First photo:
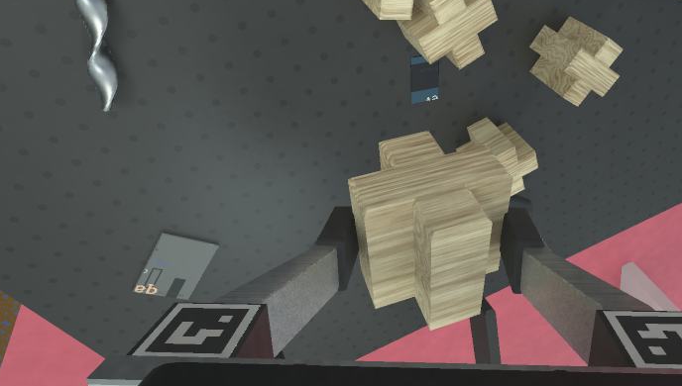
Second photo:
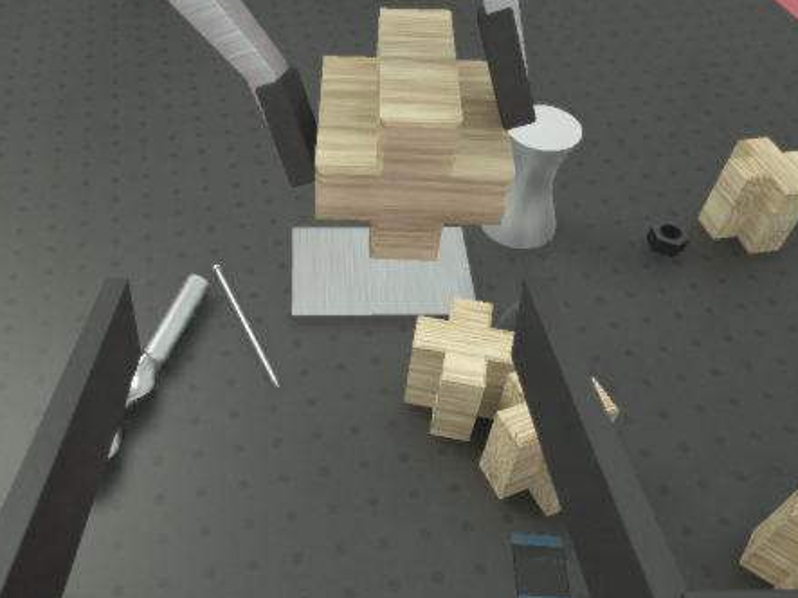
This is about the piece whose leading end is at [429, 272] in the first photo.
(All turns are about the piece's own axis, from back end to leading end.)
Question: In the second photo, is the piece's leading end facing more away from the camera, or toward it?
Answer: toward
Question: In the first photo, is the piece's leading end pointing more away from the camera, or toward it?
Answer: away
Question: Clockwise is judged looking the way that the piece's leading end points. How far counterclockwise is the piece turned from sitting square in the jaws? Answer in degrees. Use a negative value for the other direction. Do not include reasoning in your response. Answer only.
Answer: 22
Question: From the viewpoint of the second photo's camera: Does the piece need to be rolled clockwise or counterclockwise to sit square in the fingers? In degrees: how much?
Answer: counterclockwise, 22°
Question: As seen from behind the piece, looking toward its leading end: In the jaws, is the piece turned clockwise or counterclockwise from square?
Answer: counterclockwise
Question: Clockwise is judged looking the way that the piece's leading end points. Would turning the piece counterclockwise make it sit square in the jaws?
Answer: no
